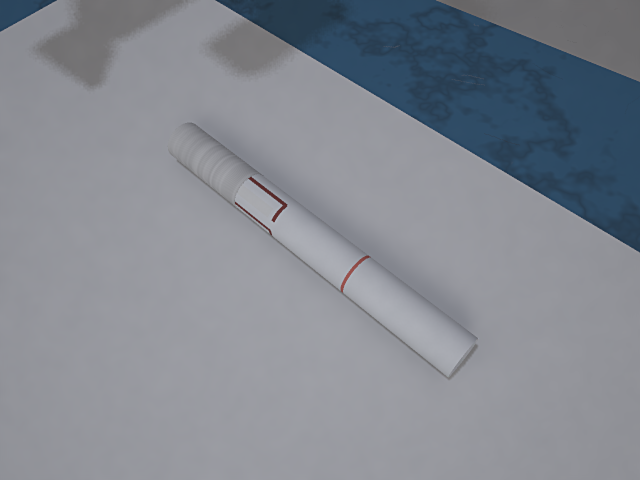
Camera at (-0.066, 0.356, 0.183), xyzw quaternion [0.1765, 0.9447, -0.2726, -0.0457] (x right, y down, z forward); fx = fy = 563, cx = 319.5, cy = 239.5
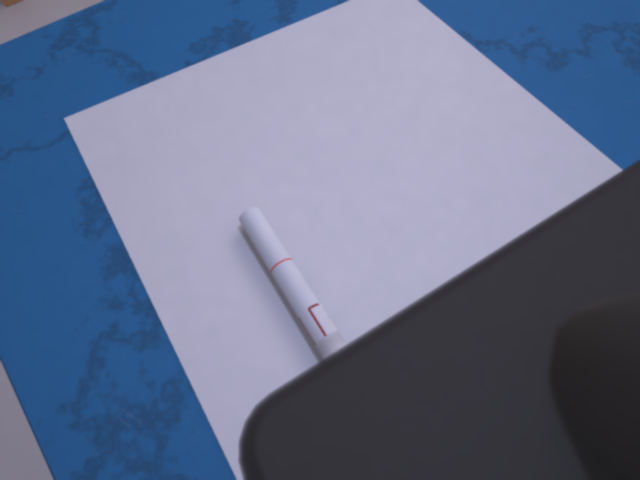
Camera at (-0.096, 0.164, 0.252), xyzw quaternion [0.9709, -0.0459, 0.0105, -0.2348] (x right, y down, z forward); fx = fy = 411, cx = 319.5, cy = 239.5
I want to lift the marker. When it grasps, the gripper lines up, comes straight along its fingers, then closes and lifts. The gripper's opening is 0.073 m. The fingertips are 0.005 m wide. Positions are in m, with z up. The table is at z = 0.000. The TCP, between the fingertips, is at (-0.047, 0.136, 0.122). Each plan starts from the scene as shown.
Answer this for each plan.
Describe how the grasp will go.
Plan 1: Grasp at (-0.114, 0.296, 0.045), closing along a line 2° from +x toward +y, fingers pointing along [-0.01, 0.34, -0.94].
The fingers miss it, and close on air.
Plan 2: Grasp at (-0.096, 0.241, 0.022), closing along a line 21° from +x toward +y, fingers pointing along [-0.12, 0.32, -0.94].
The fingers miss it, and close on air.
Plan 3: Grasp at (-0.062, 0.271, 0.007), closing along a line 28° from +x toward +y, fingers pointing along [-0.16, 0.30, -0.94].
A finger hits the marker on the way in.
